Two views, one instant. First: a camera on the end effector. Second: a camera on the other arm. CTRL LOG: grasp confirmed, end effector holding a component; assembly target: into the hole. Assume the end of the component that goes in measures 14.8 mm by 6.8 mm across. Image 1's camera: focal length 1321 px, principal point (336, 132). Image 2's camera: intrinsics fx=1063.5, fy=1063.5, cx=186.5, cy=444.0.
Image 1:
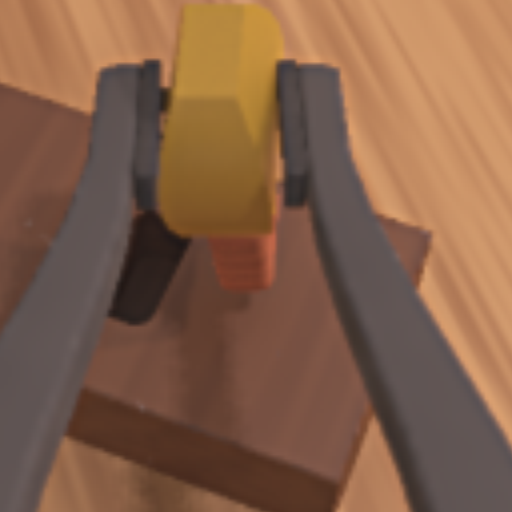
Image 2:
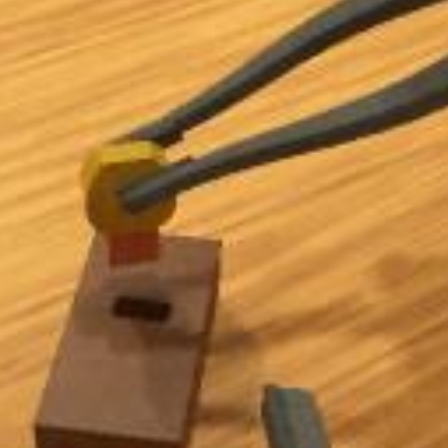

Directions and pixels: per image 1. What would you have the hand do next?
Tilt the component's top 7° to the right and 4° toward the viewer, pivoting on its bottom. Roll it 19° clockwise, as seen from its top. Move the component 13.9 mm to the left and 1.4 mm away from the viewer. Then push it straight in.
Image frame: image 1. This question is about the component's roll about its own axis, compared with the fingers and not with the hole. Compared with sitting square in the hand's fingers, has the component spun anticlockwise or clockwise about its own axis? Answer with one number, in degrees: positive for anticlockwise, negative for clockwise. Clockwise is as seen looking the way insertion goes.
-5
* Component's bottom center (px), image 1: (249, 243)
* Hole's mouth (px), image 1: (142, 266)
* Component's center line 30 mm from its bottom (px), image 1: (219, 97)
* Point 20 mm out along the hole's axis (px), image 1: (134, 187)
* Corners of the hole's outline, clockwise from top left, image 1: (139, 205), (198, 226), (146, 331), (84, 308)
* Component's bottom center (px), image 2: (133, 256)
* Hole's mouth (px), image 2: (141, 309)
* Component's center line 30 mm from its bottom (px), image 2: (127, 176)
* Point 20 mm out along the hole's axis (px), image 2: (140, 252)
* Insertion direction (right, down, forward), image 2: [-0.02, 0.65, 0.76]
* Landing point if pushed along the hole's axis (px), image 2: (133, 276)
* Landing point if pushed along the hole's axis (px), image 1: (248, 270)
